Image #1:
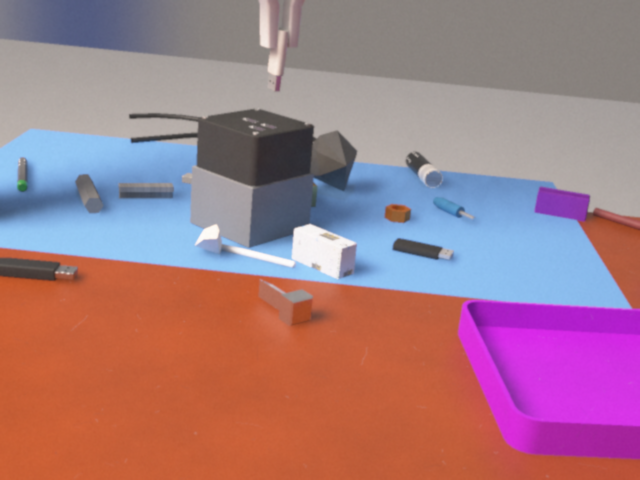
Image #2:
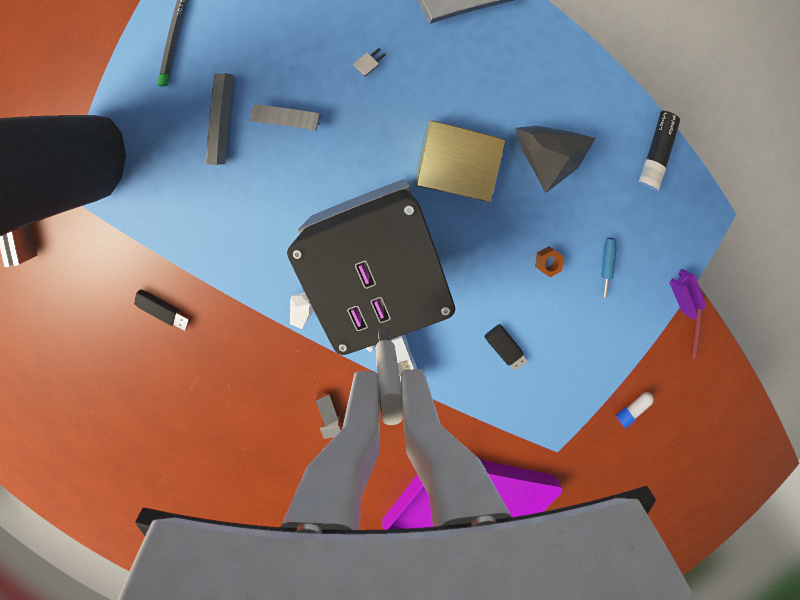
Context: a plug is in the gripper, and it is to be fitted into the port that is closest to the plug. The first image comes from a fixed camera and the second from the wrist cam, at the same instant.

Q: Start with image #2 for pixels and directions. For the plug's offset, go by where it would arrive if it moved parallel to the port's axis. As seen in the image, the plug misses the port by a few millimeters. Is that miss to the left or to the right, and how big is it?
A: To the right, 1.0 mm
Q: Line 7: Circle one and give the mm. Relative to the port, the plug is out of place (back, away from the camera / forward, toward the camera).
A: Back, away from the camera, 1.8 mm
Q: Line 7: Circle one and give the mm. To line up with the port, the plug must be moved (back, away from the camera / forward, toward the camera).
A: Forward, toward the camera, 1.8 mm
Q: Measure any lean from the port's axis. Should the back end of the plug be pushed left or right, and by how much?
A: Left, 2°
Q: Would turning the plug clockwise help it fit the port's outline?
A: No.
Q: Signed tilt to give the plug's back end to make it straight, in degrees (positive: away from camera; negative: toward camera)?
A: -3°
